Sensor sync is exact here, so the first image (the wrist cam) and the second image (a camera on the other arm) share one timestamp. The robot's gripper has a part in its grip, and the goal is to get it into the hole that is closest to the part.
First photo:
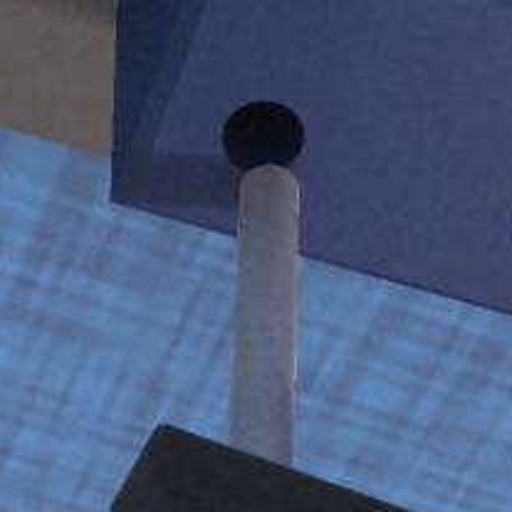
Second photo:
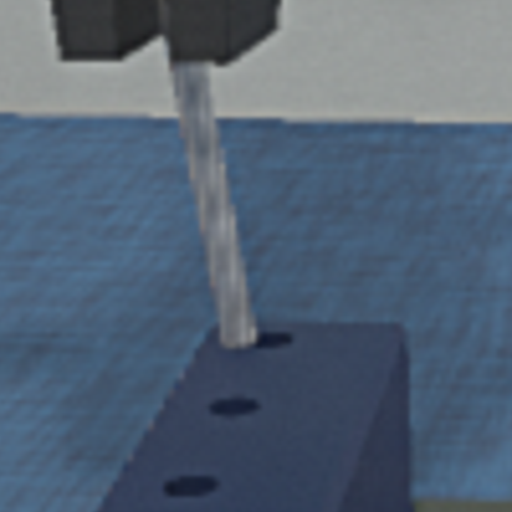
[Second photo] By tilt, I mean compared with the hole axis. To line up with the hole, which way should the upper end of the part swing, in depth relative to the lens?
Toward the lens

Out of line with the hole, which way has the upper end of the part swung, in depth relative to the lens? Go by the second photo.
Away from the lens

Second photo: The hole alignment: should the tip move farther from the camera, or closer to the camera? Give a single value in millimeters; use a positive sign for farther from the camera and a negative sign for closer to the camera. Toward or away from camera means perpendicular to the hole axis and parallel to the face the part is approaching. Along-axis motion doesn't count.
1.1

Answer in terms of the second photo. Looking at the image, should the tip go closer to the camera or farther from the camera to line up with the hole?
Farther

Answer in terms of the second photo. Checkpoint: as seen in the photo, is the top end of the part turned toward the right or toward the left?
left

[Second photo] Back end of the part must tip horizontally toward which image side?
Right

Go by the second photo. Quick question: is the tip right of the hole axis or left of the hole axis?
Left
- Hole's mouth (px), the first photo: (263, 137)
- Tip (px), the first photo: (269, 188)
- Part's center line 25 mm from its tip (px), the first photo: (261, 408)
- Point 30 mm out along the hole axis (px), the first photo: (278, 367)
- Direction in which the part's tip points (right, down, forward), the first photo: [0.05, -0.76, 0.65]
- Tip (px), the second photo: (239, 341)
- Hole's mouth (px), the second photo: (270, 339)
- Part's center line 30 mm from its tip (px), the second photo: (199, 129)
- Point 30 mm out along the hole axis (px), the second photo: (259, 129)
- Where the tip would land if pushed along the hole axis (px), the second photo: (239, 344)
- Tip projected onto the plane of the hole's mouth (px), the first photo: (269, 185)

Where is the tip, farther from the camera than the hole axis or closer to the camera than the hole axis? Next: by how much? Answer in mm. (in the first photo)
Farther, 4.4 mm

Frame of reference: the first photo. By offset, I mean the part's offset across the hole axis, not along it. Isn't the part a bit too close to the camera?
No

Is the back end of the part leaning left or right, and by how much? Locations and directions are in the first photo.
Left, 4°

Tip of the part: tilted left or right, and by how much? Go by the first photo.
Right by 4°
